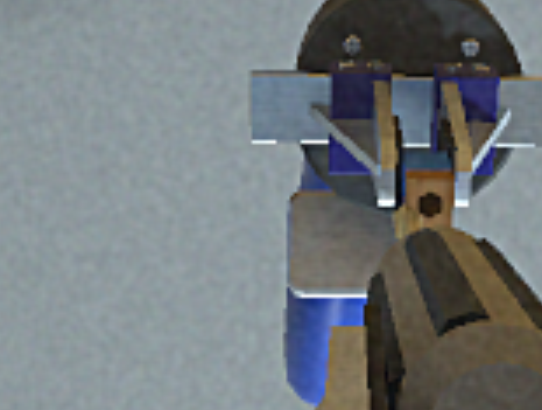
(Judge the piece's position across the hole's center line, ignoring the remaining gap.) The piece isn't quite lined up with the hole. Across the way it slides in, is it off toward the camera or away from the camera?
toward
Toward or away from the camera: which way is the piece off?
Toward the camera
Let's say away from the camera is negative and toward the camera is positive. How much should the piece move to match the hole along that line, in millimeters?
-2.0 mm
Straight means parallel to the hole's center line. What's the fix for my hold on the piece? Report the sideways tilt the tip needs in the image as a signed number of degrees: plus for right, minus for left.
3°
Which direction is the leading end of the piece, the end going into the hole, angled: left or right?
left
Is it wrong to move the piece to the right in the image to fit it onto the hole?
No
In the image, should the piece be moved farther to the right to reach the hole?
Yes
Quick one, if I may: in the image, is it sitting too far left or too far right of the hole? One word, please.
left
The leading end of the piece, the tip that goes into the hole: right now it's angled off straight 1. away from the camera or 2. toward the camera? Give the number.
1
